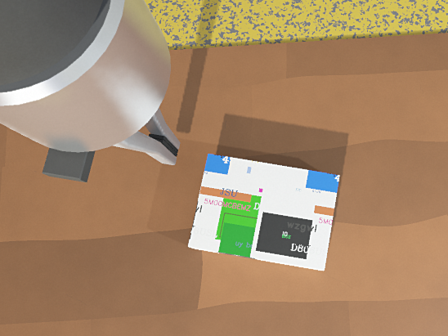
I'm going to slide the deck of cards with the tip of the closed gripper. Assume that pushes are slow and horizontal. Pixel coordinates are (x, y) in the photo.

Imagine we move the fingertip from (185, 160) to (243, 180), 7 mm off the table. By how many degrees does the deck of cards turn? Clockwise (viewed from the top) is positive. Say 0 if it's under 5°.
7

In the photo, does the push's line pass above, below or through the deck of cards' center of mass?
Above it

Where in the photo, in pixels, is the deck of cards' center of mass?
(266, 212)

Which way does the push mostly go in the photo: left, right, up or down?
right
